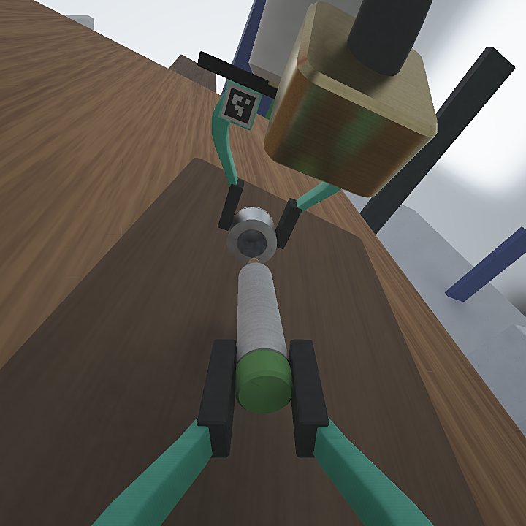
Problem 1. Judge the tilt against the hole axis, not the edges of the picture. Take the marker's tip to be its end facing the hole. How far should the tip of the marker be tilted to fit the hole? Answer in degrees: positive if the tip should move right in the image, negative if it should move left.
+2.0°

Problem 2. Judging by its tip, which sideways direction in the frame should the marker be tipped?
Right

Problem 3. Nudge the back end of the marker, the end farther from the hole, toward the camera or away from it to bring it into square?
Away from it

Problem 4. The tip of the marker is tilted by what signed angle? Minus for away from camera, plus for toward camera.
-2.2°

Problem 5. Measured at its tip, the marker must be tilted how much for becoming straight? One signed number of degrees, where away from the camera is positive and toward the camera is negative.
-2.2°

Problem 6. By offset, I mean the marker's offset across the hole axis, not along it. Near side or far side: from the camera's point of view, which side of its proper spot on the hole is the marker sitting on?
Far side

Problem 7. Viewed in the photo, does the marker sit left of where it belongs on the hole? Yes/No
No
